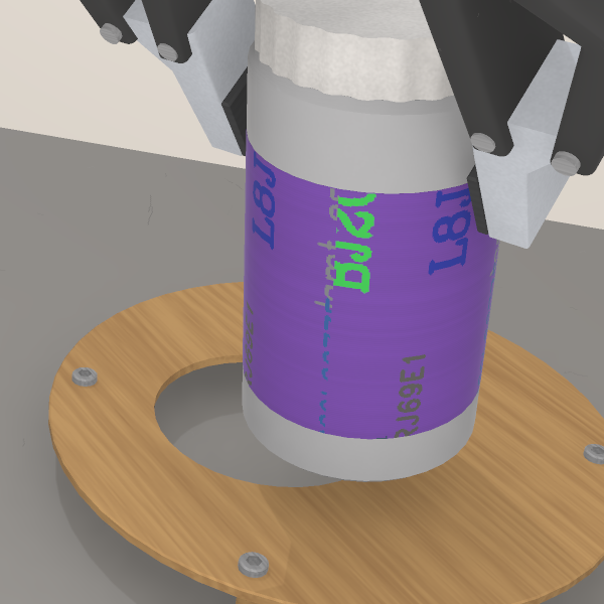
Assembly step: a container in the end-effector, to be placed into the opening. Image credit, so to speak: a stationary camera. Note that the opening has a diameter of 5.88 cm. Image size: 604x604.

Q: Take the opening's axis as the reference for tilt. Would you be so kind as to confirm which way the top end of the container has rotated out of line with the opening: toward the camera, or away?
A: Toward
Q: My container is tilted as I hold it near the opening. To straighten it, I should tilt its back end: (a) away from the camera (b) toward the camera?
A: a
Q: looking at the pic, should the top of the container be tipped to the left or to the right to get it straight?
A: right
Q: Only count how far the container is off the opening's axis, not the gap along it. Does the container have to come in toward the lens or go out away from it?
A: out
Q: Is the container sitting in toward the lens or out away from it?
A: in
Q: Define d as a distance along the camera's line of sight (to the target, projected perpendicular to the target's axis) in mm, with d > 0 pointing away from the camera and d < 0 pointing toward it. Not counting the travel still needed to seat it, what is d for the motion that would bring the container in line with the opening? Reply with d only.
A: 13.9
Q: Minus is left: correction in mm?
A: -20.6 mm
